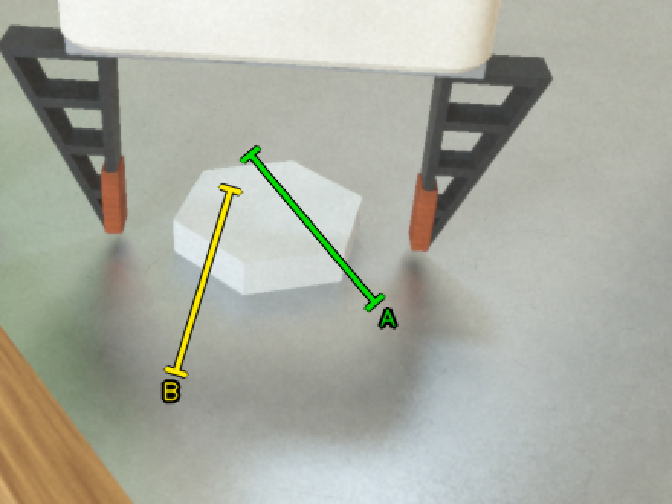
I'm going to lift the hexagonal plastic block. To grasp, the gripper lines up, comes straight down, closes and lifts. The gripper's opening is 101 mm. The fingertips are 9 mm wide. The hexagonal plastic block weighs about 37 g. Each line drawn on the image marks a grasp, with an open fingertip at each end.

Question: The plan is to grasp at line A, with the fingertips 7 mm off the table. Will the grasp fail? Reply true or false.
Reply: false
